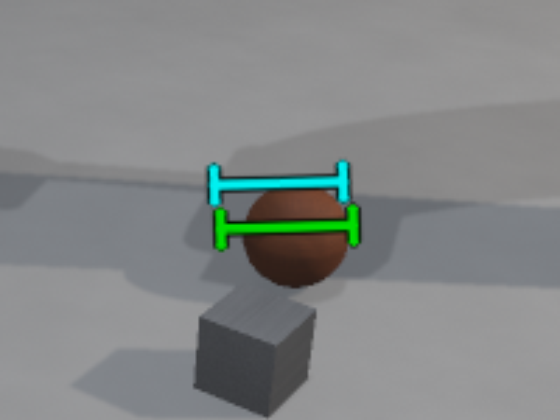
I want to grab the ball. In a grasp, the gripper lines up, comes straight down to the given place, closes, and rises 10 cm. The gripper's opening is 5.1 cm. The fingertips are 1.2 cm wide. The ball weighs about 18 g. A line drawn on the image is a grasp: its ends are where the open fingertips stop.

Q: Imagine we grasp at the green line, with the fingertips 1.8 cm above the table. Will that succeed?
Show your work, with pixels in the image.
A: Open fingertips: [220, 229] and [353, 225]
Way in: clear.
The fingers overlap it by 2.0 cm from their tips.
Width at the pads: 3.7 cm
Once gripped, the pads press on it head-on.
Weight: about 18 g
Center of mass: [295, 235], 0.9 cm horizontally from the middle of where it's gripped
The pads can hold that.
Answer: Yes.
